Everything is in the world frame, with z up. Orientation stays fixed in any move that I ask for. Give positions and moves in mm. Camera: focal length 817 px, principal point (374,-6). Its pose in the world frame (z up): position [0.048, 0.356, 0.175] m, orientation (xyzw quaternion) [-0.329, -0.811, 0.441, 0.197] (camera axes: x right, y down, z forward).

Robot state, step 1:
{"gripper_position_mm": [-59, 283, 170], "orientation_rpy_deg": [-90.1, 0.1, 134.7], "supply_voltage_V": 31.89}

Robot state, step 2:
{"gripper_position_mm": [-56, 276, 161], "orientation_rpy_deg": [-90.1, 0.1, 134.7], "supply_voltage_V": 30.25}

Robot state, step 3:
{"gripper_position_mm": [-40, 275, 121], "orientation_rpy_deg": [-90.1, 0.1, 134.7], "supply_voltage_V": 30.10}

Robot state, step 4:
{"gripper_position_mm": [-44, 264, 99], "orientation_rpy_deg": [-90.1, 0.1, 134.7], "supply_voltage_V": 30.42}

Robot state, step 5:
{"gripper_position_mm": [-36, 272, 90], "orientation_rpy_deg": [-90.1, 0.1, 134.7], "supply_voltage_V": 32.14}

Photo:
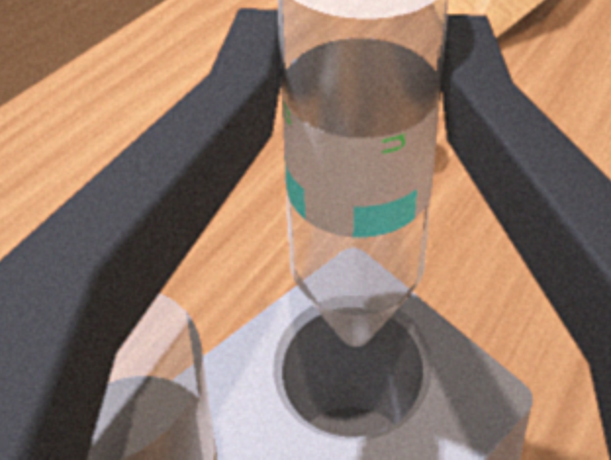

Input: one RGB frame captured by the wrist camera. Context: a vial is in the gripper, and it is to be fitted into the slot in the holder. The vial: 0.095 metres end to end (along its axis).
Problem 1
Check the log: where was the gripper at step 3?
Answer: [-40, 275, 121]
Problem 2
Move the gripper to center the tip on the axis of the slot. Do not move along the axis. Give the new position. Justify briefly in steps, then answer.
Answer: Now at [-36, 272, 90]
Move by [6, 5, 0]
x: -36 + 6 = -30
y: 272 + 5 = 277
z: 90 + 0 = 90
=> [-30, 277, 90]
